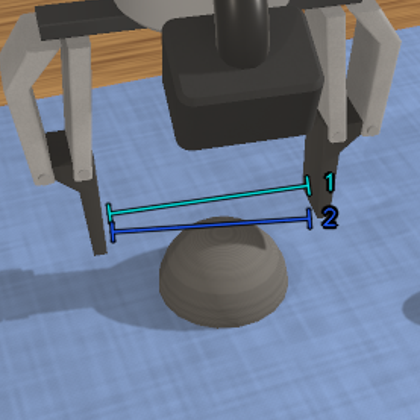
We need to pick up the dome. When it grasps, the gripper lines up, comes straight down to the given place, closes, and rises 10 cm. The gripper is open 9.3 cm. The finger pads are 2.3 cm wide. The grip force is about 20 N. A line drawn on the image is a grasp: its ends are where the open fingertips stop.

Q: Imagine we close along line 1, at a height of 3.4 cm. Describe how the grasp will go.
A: The fingers miss it, and close on air.
